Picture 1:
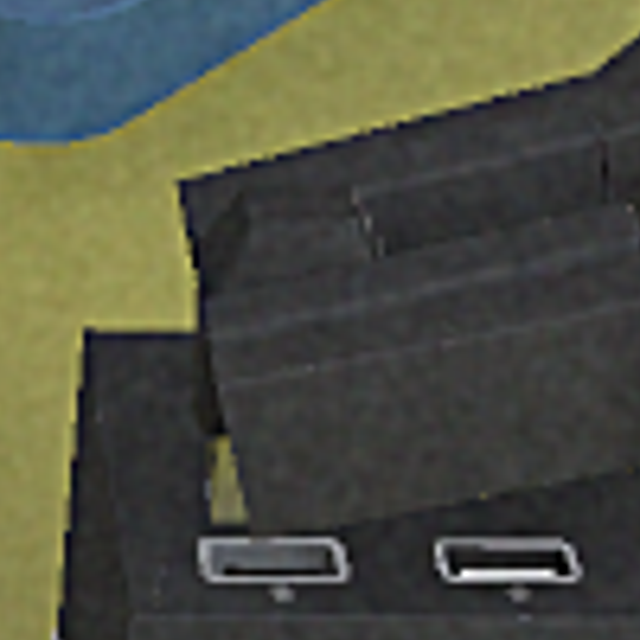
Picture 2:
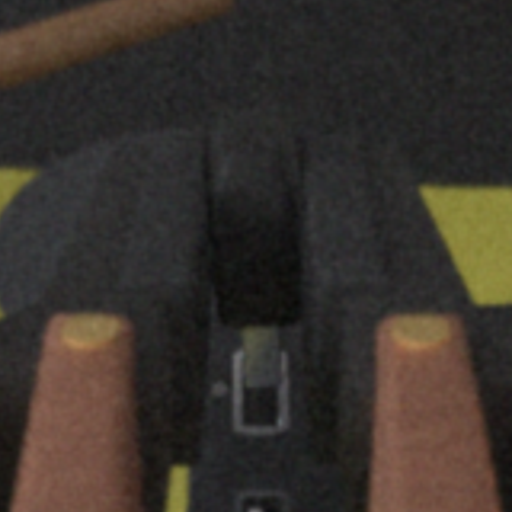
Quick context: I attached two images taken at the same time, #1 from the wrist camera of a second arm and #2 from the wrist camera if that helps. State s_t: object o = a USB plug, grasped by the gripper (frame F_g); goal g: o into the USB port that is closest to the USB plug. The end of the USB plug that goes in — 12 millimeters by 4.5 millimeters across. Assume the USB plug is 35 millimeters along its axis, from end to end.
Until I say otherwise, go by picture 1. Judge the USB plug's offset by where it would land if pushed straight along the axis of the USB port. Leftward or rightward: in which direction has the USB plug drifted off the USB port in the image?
Leftward

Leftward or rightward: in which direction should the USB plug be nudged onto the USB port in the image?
Rightward

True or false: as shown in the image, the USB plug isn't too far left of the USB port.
False

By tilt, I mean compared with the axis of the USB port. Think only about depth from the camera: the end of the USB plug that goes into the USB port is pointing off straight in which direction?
Away from the camera

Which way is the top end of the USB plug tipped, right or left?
It's tipped left.

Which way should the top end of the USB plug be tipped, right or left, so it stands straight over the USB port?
It should be tipped right.
